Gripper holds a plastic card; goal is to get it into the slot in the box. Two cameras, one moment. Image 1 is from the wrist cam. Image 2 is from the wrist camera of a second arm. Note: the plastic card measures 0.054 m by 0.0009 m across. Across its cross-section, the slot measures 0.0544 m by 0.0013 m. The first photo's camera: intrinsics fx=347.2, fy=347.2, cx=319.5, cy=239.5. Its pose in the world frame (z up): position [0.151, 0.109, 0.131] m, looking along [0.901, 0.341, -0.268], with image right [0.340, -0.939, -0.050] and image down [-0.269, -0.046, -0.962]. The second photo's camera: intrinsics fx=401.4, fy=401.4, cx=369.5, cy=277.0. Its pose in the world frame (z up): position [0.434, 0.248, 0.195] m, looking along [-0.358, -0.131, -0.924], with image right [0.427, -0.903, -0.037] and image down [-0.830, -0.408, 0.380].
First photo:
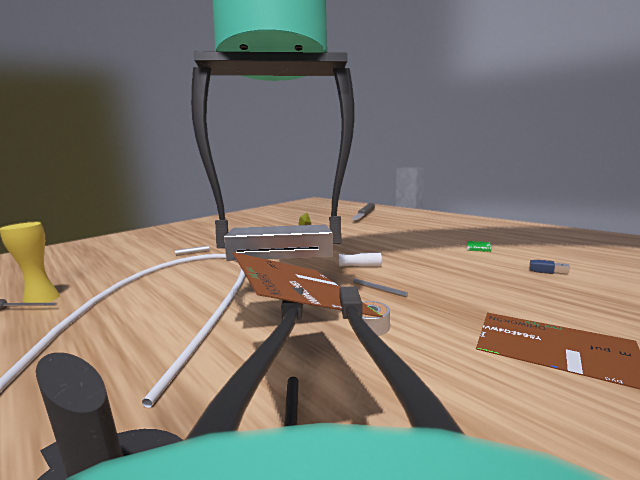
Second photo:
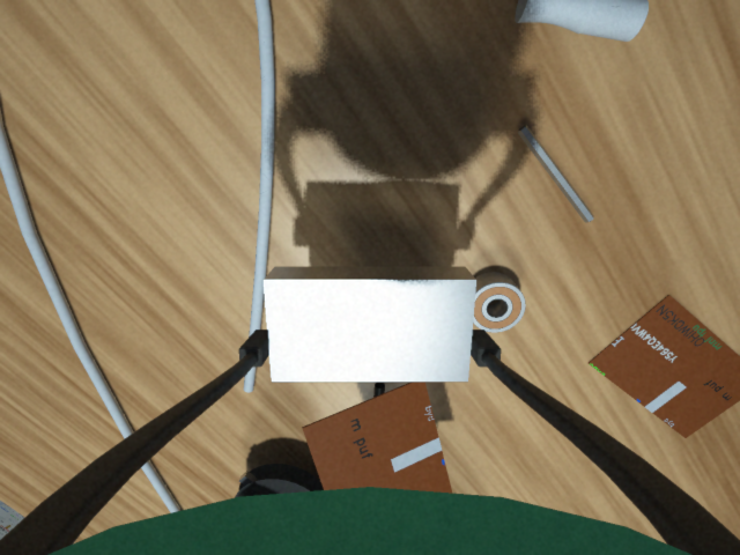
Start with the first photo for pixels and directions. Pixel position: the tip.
[276, 262]
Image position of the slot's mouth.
[278, 249]
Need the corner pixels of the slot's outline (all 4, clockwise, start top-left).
[238, 250], [317, 247], [317, 248], [238, 252]
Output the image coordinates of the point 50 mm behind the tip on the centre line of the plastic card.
[298, 282]
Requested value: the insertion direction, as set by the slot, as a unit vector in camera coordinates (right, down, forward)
[-0.09, -0.18, 0.98]
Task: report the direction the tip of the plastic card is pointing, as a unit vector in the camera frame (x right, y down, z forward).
[-0.34, -0.14, 0.93]
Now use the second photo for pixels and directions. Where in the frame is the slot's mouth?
[367, 368]
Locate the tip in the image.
[365, 401]
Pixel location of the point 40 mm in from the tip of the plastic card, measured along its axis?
[388, 478]
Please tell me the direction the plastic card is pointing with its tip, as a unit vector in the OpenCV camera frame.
[-0.25, -0.93, -0.27]
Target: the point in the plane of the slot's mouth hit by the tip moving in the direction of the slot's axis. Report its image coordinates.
[364, 363]
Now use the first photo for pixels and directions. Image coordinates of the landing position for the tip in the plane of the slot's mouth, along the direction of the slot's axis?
[276, 255]
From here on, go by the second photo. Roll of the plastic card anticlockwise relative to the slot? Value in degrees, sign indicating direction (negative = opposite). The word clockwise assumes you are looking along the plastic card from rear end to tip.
-18
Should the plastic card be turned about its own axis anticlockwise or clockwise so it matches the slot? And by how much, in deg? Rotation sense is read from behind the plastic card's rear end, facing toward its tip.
Anticlockwise, 18°
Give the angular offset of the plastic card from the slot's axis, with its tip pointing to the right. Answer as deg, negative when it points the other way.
-14
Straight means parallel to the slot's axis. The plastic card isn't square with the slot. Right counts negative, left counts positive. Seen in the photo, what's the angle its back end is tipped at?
-14°
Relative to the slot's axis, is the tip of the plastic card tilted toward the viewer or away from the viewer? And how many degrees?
Away, 1°
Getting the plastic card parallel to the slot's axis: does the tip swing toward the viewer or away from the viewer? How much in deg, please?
Toward, 1°
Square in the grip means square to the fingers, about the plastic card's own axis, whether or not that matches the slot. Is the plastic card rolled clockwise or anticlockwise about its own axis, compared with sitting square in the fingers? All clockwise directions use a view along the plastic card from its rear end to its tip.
Clockwise
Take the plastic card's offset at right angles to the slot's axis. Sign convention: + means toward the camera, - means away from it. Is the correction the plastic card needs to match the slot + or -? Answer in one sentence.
The correction is +.
